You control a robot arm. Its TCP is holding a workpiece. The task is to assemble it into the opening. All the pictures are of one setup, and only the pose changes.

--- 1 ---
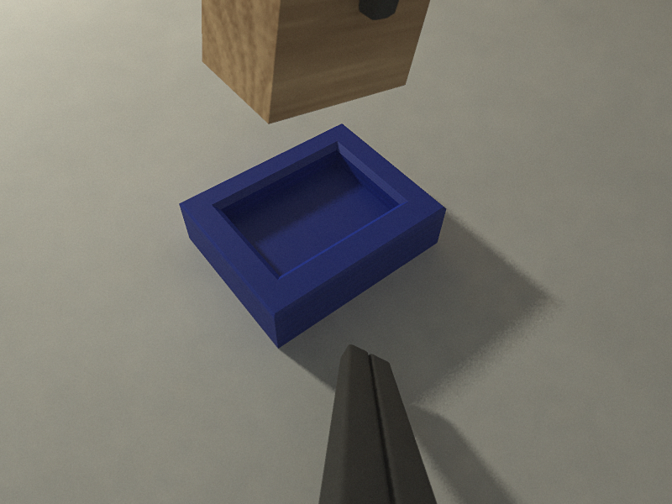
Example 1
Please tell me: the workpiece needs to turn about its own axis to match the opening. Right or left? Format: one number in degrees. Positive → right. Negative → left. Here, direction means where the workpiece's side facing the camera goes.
0
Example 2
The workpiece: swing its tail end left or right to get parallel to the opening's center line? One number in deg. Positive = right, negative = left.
-9
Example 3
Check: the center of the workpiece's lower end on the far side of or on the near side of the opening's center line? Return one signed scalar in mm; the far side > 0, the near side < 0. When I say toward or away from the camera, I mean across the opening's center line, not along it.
0.5

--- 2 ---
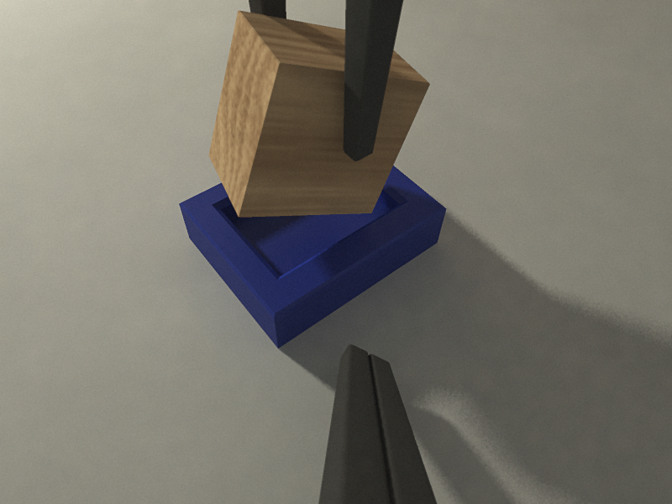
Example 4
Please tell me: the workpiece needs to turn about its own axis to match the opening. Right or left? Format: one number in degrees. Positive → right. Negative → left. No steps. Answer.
14
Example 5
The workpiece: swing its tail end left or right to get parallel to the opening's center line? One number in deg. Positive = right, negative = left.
-18
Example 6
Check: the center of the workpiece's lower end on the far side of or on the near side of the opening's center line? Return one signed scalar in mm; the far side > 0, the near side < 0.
-2.6

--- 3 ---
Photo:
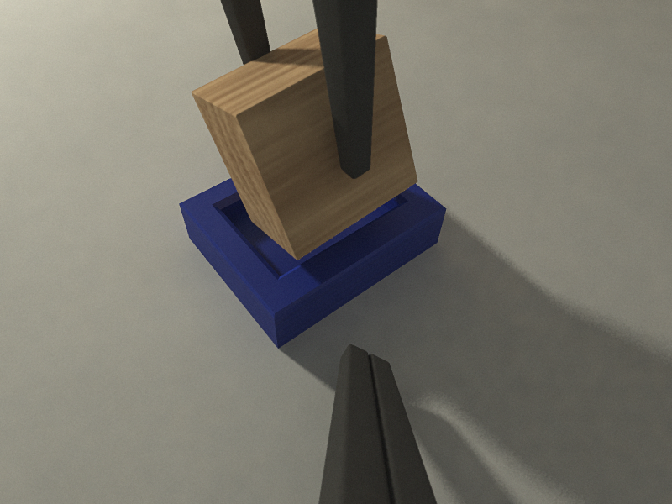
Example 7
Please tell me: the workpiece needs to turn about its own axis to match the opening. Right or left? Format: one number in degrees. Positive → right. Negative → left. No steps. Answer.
3
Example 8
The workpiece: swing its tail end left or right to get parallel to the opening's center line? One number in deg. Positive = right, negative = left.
17
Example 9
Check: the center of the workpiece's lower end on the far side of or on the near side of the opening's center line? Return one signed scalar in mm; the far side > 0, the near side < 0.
-8.4

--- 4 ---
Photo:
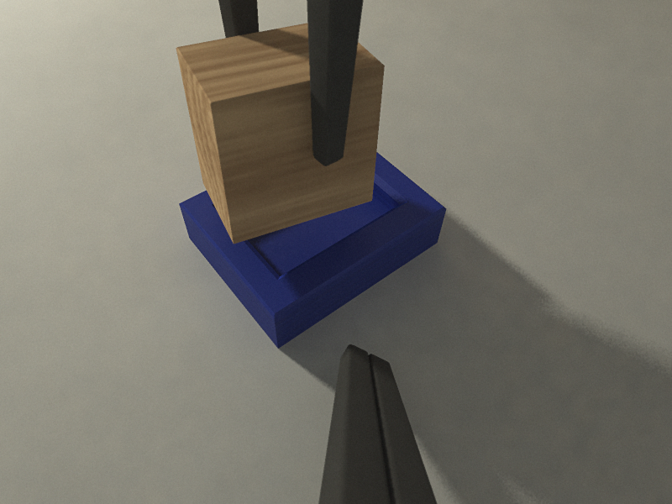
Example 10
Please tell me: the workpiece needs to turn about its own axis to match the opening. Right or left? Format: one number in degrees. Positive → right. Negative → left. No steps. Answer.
12
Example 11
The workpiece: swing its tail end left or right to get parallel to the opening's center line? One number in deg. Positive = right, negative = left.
0
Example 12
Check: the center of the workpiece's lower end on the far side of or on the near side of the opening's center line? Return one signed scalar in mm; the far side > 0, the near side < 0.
-4.3

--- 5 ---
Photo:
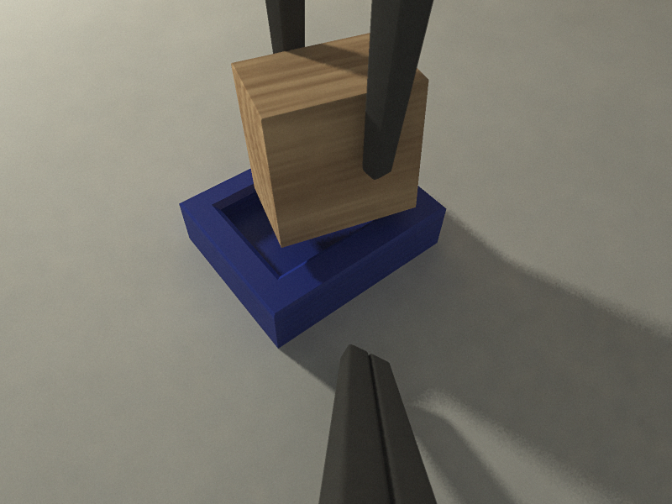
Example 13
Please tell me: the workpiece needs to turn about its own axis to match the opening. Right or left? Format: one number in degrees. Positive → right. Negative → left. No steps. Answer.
17
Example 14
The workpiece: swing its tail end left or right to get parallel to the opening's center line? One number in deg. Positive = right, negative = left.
3
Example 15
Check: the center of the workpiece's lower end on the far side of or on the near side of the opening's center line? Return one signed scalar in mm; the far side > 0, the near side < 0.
-1.5

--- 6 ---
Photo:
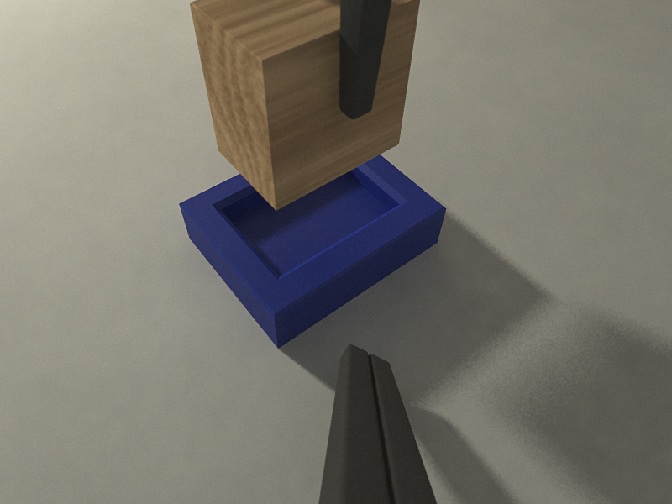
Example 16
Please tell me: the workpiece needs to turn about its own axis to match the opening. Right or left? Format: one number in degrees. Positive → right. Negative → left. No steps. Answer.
0
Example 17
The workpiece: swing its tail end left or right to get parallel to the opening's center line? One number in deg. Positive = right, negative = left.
0
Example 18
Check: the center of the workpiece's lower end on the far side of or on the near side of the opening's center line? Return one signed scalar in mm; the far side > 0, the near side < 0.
0.0

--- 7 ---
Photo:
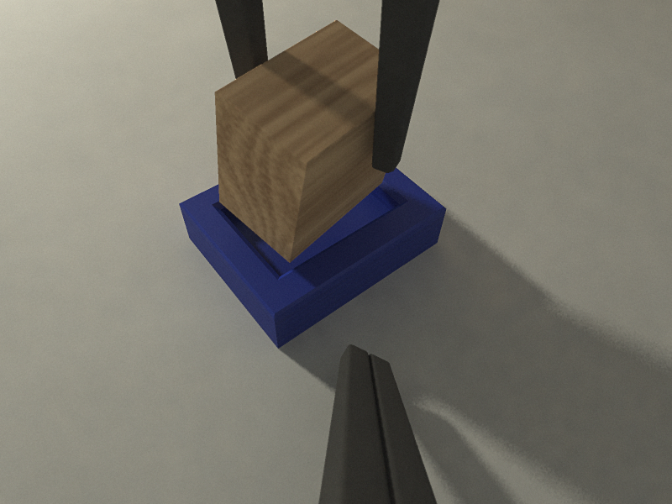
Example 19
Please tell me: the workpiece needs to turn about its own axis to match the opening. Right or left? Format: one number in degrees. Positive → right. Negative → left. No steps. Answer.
-11
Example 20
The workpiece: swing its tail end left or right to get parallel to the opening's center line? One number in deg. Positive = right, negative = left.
-7
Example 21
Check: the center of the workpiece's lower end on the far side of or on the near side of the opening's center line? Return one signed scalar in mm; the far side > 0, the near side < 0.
-1.6
